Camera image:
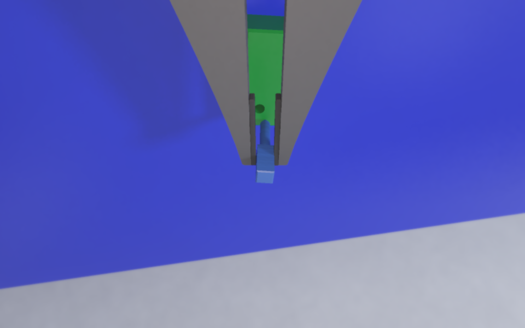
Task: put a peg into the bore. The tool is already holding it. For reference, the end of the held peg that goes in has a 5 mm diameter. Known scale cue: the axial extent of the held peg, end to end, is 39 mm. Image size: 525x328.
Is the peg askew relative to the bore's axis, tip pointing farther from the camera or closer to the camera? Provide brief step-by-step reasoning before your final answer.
If it were straight, the peg would be seen about 34° from end-on
It's seen about 37° from end-on
Its tail end leans 37 - 34 = 3° farther from the camera, so its tip points closer to the camera
Answer: Closer
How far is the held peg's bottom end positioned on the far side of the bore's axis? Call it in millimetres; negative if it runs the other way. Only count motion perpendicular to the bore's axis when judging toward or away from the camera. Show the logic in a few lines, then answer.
Tip at (265, 120), bore at (259, 108)
Gap along the axis ≈ 0.2 mm
Pushed straight in, it lands at (265, 120)
Its miss has a component of 12.3 px farther from the camera
Scale that way ≈ 1.69 px/mm
Offset = 12.3 / 1.69 = 7.3 mm
Answer: +7.3
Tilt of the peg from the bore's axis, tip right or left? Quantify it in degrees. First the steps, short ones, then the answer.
Tip at (265, 120)
30 mm back along its center line: (264, 162)
If it were straight, that would be at (271, 159)
The difference has a component of 7.0 px left
At about 2.27 px/mm, that's 7.0 / 2.27 = 3.1 mm
Its tail end leans asin(3.1 / 30) = 6° that way, so its tip points right
Answer: Right, 6 degrees
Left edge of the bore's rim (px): (254, 109)
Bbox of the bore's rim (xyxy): [254, 104, 264, 113]
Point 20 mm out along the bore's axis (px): (263, 132)
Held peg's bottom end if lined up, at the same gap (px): (259, 109)
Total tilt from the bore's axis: 6 degrees
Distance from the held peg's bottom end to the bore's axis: 7.5 mm
